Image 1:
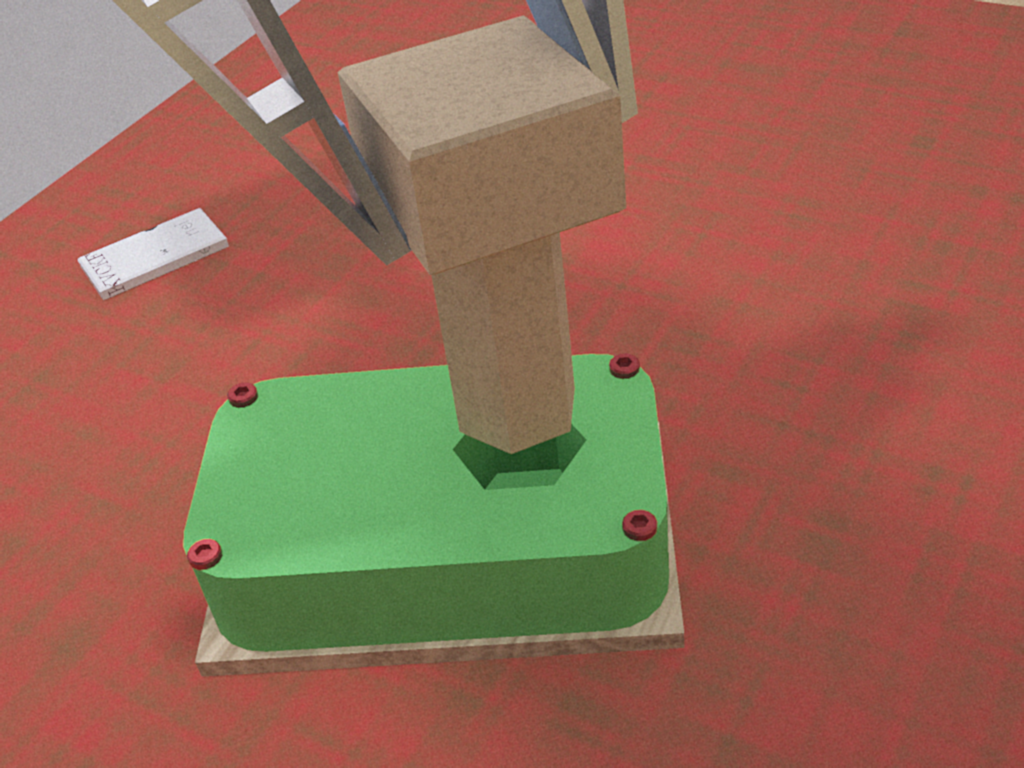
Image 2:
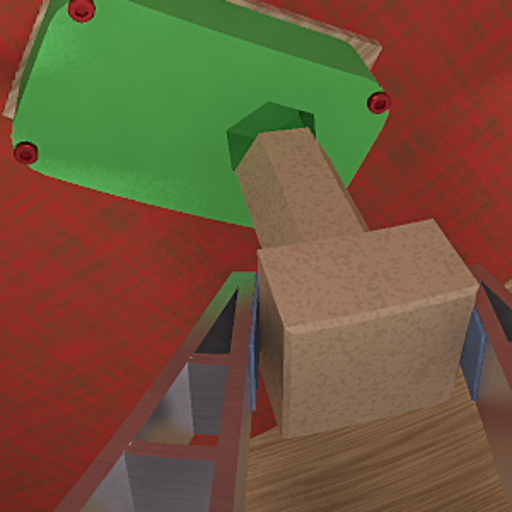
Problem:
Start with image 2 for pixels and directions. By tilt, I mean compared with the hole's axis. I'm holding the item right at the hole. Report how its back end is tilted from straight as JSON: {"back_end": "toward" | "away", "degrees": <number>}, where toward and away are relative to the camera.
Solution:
{"back_end": "toward", "degrees": 2}
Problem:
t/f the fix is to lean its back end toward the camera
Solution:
false
